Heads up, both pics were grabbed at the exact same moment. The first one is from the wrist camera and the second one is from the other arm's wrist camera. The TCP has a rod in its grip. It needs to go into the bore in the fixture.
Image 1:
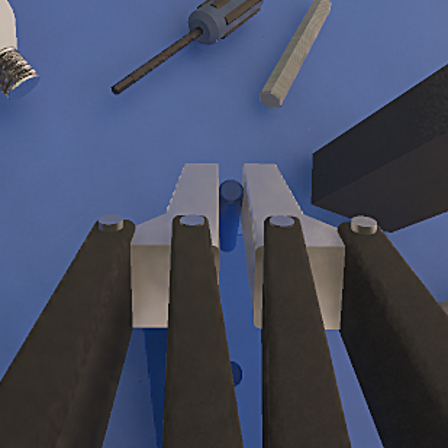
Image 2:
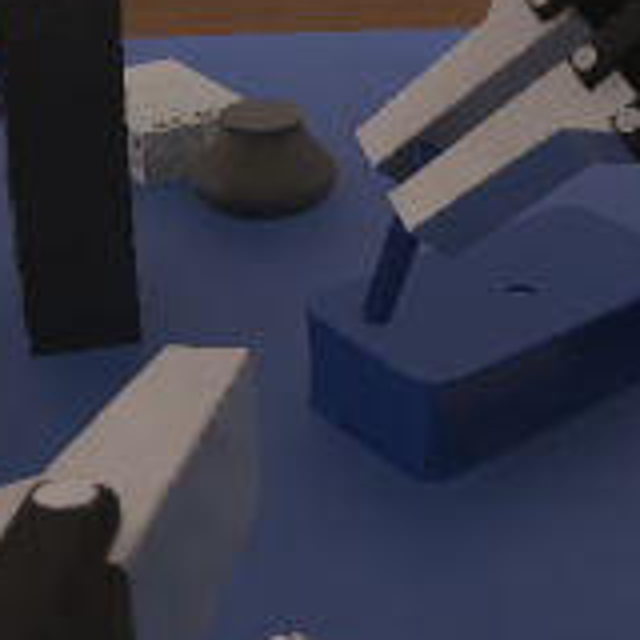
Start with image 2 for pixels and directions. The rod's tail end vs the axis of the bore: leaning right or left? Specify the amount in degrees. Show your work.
Tip at [375, 315]
30 mm back along its center line: [409, 221]
If it were straight, that would be at [377, 182]
The difference has a component of 35.7 px right
At about 5.14 px/mm, that's 35.7 / 5.14 = 6.9 mm
Its tail end leans asin(6.9 / 30) = 13° that way, so its tip points left
Answer: 13° right
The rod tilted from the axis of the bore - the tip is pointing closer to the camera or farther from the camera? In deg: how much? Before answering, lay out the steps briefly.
If it were straight, the rod would be seen about 61° from end-on
It's seen about 39° from end-on
Its tail end leans 61 - 39 = 22° closer to the camera, so its tip points farther from the camera
Answer: 22° farther
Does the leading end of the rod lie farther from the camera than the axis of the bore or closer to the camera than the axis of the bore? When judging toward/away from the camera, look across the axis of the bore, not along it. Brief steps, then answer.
Image 2: tip at [375, 315], bore at [521, 292]
Image 1: tip at [226, 243], bore at [232, 373]
Let g be the gap along the axis, d the offset away from image 2's camera, and s the offset to the right in image 2
s ≈ -31.1 mm
In image 2 it looks -6.6 mm out along the axis: 0.88 g + 0.47 d + 0.03 s = -6.6
In image 1 it looks -38.9 mm across the axis (down is positive): 0.59 d + 0.8 s = -38.9
Solving: g = 6.3 mm, d = -23.8 mm
Answer: closer
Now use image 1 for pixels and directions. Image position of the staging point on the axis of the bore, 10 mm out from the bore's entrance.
[248, 372]
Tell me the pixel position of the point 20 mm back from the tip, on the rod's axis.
[228, 225]
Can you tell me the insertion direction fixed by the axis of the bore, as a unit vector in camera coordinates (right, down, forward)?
[-0.43, 0.47, 0.77]
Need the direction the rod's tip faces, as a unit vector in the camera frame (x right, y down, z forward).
[0.01, 0.51, 0.86]
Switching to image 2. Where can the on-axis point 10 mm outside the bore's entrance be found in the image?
[523, 252]
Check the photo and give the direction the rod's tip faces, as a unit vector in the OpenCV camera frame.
[-0.28, 0.66, 0.70]
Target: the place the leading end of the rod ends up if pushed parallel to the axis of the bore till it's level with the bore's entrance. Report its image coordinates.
[375, 339]
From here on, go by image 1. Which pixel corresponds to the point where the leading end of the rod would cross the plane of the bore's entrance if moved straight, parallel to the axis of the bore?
[219, 247]
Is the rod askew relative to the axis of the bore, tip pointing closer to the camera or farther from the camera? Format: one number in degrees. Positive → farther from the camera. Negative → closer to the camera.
25
